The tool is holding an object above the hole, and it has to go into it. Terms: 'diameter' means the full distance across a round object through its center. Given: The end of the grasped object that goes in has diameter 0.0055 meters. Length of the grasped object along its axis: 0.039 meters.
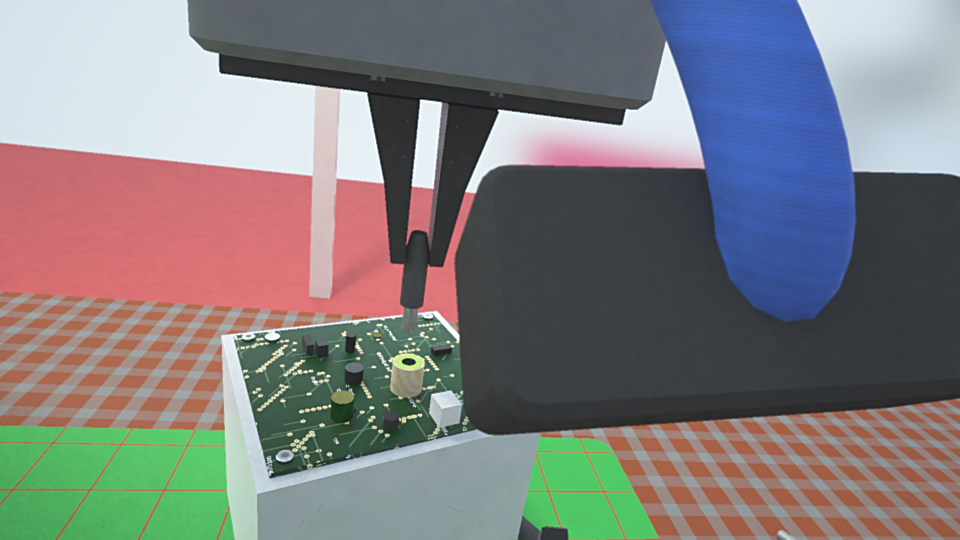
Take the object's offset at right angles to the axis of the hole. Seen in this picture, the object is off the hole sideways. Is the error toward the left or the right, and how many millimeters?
Toward the left, 1.3 mm
